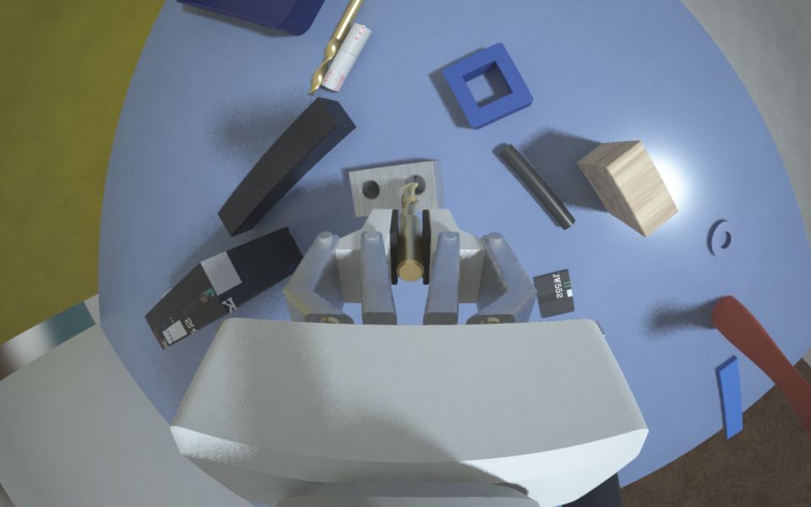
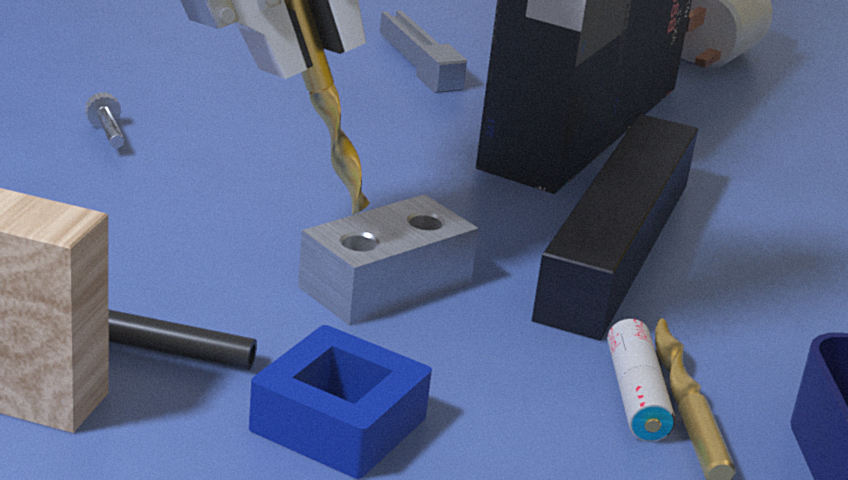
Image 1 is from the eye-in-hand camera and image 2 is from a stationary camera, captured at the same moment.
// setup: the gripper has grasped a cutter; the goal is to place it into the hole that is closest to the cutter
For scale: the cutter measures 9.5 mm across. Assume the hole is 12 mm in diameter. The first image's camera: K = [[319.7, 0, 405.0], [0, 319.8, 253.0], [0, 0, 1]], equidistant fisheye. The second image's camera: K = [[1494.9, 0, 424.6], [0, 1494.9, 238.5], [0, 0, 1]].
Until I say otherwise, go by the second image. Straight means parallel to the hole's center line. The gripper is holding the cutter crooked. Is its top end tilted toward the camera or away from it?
away

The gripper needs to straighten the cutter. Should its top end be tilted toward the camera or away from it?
toward

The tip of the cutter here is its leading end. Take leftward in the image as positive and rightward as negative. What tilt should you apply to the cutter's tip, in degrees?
22°

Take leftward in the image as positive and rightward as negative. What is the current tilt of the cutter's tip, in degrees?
-22°

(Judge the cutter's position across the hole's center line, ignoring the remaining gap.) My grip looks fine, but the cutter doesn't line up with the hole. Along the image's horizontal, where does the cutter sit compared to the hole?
To the left of it.

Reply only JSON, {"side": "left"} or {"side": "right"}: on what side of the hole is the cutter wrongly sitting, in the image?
{"side": "left"}
